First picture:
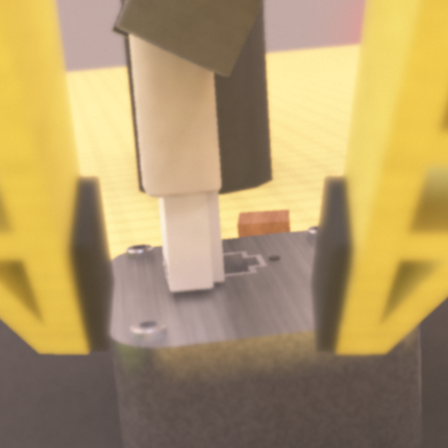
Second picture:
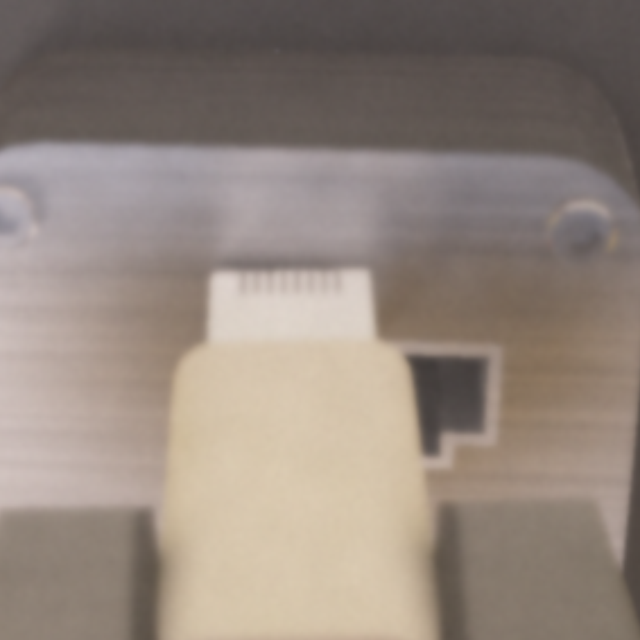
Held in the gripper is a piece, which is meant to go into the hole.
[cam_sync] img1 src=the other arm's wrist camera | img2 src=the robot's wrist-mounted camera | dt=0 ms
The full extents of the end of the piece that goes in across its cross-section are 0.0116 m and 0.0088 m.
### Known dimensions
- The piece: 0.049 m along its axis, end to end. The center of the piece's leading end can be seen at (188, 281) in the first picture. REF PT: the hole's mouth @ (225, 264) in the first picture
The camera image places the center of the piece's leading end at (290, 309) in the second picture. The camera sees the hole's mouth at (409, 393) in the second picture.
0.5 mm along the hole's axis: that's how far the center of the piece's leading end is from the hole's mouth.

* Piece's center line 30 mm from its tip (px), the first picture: (173, 91)
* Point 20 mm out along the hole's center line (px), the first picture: (216, 147)
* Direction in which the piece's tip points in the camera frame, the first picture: [0.07, 0.97, 0.24]
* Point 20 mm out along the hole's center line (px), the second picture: (412, 533)
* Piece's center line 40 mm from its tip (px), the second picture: (297, 623)
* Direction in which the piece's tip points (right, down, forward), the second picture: [0.01, -0.47, 0.88]
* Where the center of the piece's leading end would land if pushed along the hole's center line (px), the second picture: (291, 306)
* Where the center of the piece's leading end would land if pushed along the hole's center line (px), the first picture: (188, 284)
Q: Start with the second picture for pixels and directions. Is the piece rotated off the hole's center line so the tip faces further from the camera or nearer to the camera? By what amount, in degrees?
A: Nearer, 1 degree
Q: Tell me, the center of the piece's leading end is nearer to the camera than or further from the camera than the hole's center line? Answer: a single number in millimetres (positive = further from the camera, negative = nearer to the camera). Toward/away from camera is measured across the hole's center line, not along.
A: -7.1
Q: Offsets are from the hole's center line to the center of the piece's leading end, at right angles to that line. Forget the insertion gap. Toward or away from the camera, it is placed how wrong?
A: Too much toward the camera
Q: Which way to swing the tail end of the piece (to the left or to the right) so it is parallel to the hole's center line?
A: Left
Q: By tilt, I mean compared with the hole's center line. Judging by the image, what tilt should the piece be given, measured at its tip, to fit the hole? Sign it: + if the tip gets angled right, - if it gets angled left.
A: 3°
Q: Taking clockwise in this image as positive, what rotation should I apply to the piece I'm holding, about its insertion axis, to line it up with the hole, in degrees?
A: +2°
